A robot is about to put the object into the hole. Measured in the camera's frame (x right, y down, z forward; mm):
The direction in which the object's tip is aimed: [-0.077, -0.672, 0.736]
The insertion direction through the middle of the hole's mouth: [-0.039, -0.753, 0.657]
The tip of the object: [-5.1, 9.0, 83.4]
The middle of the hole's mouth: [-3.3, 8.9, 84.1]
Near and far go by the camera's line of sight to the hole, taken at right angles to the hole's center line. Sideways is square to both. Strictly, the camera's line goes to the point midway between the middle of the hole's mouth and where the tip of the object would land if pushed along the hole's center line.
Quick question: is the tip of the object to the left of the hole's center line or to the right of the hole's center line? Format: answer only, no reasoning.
Left
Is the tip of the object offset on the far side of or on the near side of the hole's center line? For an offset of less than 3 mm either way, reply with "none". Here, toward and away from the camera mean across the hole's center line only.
none
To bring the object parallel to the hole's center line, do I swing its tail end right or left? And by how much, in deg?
Left, 2 deg
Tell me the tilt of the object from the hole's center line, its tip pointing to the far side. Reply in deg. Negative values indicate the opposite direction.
+7
